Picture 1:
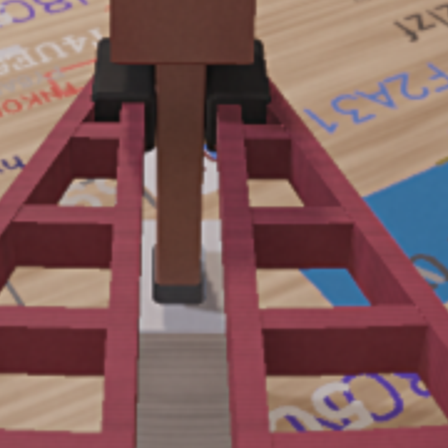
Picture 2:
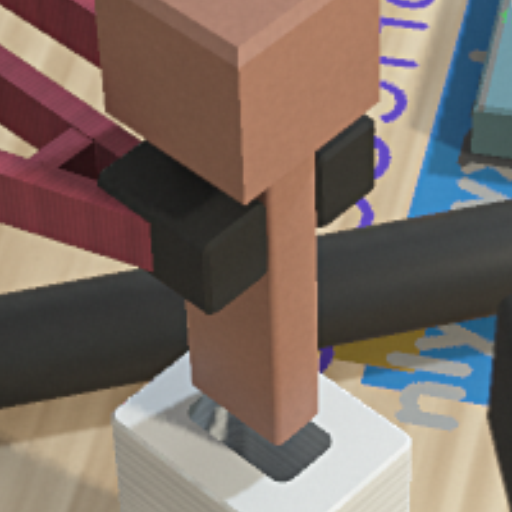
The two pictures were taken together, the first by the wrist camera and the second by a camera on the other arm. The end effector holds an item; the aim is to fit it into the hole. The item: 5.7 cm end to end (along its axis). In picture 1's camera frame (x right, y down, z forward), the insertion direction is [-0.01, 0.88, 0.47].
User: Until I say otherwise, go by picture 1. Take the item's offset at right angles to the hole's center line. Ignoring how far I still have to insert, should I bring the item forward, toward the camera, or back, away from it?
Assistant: I should bring it back.
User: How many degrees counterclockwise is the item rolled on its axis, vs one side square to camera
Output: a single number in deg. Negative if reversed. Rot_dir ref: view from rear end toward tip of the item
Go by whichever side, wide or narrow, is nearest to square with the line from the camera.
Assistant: 1
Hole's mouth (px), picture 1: (178,271)
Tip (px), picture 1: (177,260)
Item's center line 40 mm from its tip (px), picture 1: (181,28)
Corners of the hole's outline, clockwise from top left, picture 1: (152,241), (204,241), (206,304), (151,304)
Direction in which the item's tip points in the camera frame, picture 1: [-0.01, 0.88, 0.47]
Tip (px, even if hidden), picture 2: (255,401)
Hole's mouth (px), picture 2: (259,426)
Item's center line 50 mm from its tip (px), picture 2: (238,26)
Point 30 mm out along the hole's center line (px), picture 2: (251,217)
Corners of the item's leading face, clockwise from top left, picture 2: (199,387), (232,360), (311,416), (277,444)
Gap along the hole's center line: 3.1 mm
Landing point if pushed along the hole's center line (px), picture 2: (255,421)
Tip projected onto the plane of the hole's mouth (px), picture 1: (177,275)
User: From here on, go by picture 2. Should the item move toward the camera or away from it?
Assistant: toward
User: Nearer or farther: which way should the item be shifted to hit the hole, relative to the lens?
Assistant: Nearer
